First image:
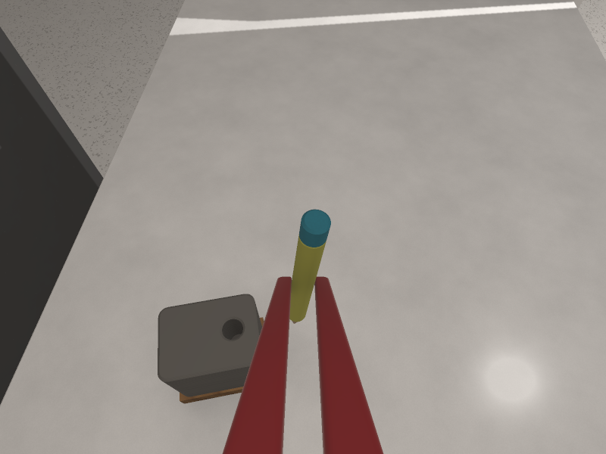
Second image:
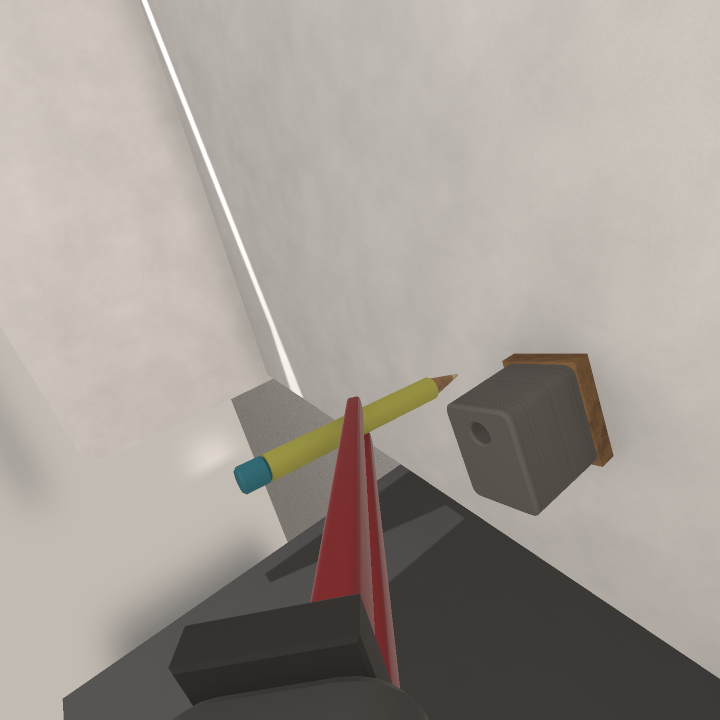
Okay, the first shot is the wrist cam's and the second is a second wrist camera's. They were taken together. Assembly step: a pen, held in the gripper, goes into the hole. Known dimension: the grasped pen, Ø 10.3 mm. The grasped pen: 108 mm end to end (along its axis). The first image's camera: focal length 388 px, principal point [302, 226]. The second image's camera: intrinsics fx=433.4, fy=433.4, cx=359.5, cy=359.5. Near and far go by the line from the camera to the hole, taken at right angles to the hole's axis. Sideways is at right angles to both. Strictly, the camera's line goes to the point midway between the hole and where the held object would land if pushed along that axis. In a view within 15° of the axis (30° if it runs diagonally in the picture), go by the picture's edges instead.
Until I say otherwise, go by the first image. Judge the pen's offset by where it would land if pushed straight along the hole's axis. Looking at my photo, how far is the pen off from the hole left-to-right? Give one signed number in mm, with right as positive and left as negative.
+35 mm
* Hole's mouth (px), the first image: [232, 328]
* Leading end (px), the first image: [294, 323]
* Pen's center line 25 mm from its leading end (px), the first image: [297, 307]
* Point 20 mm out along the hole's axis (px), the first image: [226, 317]
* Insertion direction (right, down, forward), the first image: [0.00, 0.53, 0.85]
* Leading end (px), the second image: [457, 374]
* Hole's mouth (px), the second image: [479, 434]
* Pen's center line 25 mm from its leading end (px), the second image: [417, 394]
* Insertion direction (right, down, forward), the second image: [0.79, -0.41, 0.46]
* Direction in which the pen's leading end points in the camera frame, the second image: [0.81, -0.33, 0.49]
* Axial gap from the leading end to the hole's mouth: 6 mm
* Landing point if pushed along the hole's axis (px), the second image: [465, 369]
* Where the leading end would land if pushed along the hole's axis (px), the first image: [294, 326]
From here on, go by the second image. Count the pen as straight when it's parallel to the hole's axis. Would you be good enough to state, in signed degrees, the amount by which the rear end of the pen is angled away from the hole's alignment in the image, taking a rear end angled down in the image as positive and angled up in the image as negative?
-4°
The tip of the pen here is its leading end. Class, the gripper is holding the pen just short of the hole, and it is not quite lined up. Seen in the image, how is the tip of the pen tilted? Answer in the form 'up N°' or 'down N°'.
down 4°
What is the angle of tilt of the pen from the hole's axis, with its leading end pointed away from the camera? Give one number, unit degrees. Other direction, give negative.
+3
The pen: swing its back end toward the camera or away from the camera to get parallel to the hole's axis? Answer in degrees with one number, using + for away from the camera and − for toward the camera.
+3
